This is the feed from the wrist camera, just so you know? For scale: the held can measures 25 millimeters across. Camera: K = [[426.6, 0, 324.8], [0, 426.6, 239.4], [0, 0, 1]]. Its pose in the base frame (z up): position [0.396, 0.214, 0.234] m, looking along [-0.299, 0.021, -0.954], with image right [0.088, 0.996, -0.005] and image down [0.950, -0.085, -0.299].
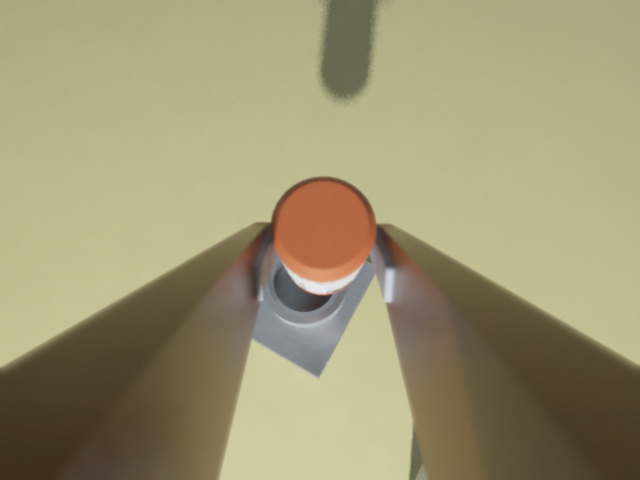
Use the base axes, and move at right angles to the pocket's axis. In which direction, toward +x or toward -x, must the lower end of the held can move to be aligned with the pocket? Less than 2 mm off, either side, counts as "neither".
neither
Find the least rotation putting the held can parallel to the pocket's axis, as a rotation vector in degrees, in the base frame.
[0, -5, 0]
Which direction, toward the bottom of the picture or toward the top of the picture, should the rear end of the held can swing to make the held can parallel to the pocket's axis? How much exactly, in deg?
5.3 degrees up
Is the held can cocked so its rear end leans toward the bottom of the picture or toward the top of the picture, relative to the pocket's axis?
down
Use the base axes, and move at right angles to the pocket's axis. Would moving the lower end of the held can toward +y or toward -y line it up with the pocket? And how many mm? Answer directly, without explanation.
8.2 mm -y
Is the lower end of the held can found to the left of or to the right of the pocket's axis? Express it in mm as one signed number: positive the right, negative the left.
8.3
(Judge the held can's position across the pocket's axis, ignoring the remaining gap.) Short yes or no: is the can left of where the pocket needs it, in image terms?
No
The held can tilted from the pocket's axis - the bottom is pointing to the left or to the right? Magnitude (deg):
0.7 degrees left
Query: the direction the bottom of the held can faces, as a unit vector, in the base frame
[-0.09, 0.00, -1.00]
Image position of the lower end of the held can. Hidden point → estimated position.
(323, 258)
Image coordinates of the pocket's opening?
(304, 279)
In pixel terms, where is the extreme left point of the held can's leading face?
(292, 258)
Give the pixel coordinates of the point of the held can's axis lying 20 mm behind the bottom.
(323, 246)
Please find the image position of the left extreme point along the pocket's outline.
(273, 279)
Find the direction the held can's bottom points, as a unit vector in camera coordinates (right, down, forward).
[-0.01, 0.21, 0.98]
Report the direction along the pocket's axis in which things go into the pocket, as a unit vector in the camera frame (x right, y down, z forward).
[0.01, 0.30, 0.95]
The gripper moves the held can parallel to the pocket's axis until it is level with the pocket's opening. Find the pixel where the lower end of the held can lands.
(324, 281)
